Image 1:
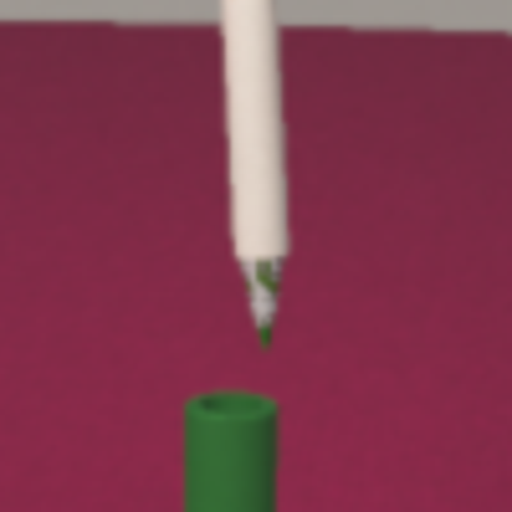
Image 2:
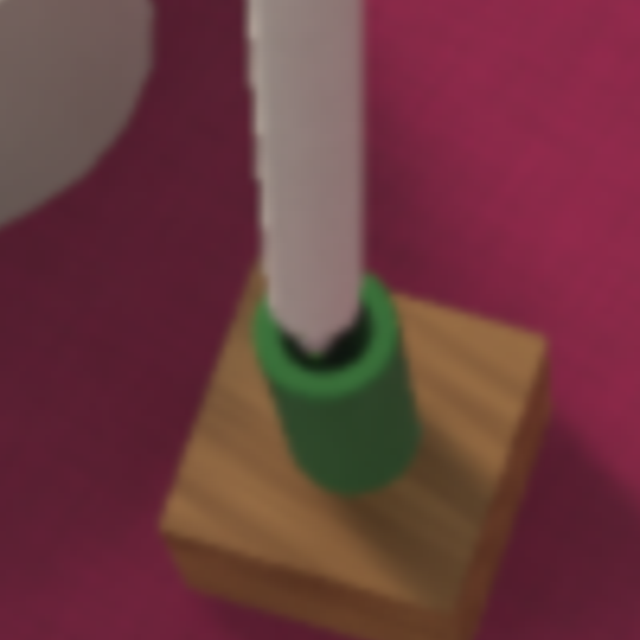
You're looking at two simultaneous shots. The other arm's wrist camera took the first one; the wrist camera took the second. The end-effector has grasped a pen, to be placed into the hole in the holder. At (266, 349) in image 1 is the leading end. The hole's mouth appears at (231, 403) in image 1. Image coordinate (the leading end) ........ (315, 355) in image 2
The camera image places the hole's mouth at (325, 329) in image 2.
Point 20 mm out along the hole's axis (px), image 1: (232, 254)
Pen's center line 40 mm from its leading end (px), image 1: (251, 43)
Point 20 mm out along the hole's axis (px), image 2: (301, 240)
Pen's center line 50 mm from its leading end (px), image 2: (307, 84)
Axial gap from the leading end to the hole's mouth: 6.9 mm
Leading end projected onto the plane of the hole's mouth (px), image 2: (324, 383)
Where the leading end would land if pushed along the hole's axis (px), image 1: (265, 400)

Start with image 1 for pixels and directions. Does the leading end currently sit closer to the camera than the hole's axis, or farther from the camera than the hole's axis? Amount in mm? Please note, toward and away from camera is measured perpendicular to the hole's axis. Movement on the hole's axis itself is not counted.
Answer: Farther, 2.0 mm

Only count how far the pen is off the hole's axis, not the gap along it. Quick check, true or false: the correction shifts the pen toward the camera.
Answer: True

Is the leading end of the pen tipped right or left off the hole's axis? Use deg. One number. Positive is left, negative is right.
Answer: -3.2

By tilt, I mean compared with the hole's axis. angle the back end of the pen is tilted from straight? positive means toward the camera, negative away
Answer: -3.9°

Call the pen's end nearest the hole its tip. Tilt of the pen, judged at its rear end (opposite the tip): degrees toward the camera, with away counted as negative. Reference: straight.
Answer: -3.9°

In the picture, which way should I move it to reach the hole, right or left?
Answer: left

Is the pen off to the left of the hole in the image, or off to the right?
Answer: It's off to the right.
